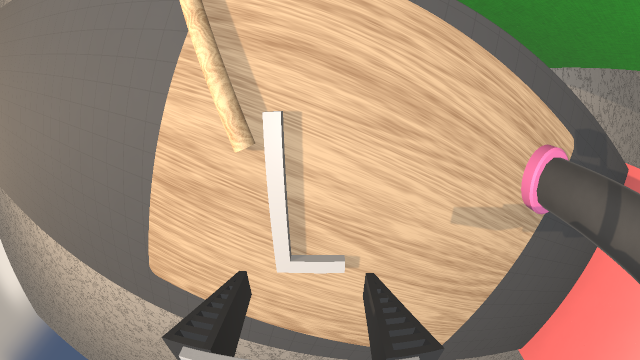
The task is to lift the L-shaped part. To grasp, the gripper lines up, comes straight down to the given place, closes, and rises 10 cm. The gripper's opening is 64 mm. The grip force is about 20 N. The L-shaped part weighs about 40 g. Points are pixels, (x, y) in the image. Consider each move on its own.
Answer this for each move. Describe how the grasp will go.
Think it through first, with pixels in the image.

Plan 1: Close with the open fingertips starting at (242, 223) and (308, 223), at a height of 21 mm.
Way in: clear.
Between the pads: nothing. They close 9 mm short of it.
Answer: The fingers miss it, and close on air.

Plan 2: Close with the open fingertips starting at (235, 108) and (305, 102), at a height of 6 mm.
Way in: a finger hits the rod at (229, 119).
Answer: A finger hits the rod on the way in.

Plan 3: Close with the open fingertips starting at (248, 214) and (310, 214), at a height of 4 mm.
Way in: clear.
The fingers overlap it by 8 mm from their tips.
Width at the pads: 15 mm
Once gripped, the pads press on it head-on.
Weight: about 40 g
Center of mass: (289, 218), 10 mm horizontally from the middle of where it's gripped
The pads can hold that.
Answer: It's held firmly, and lifts cleanly.
